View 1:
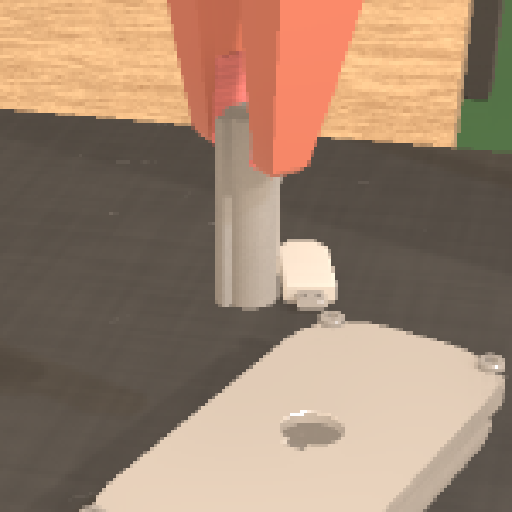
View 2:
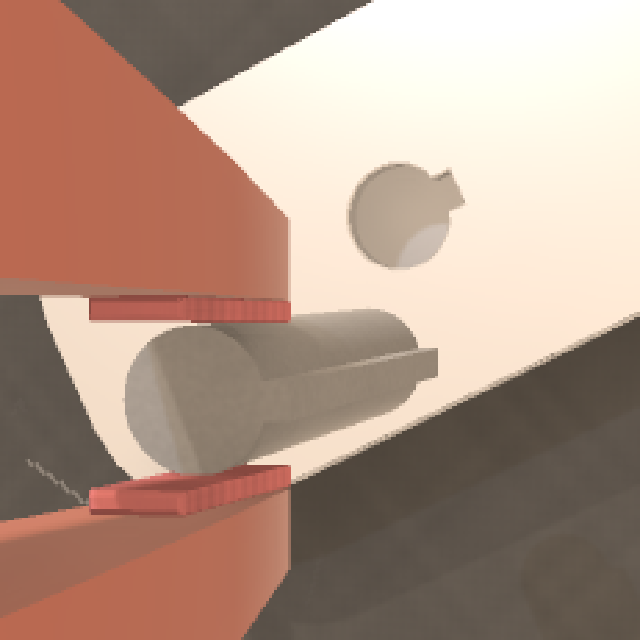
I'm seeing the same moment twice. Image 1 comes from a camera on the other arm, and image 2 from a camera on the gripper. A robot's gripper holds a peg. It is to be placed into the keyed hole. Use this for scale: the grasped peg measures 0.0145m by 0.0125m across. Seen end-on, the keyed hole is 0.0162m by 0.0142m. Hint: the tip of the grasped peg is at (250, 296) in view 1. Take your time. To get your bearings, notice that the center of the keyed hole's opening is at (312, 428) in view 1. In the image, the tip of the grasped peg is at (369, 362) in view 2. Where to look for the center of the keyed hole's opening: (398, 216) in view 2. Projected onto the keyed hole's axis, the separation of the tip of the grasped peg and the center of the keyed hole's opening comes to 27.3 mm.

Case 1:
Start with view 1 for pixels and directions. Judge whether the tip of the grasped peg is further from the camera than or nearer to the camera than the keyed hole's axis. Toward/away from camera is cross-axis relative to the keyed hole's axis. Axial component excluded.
further
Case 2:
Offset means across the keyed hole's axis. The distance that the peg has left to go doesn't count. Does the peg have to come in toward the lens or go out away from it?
in
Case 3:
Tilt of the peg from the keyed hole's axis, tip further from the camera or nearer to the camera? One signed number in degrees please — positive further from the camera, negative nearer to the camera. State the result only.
-0.8
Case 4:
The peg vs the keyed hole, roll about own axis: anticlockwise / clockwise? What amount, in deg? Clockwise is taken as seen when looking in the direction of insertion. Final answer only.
25.4 deg clockwise
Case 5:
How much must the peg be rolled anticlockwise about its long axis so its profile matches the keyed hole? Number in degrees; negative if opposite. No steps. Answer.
25.4
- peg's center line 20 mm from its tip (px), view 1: (251, 213)
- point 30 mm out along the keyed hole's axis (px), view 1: (320, 311)
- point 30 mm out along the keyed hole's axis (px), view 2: (312, 200)
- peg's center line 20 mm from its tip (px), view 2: (301, 377)
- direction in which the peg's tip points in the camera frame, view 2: [0.15, -0.05, 0.99]
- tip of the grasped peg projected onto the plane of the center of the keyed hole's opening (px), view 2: (438, 352)
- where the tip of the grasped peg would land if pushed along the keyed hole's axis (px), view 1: (246, 399)
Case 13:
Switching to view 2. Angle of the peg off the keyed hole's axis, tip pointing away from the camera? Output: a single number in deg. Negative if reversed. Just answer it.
0.6
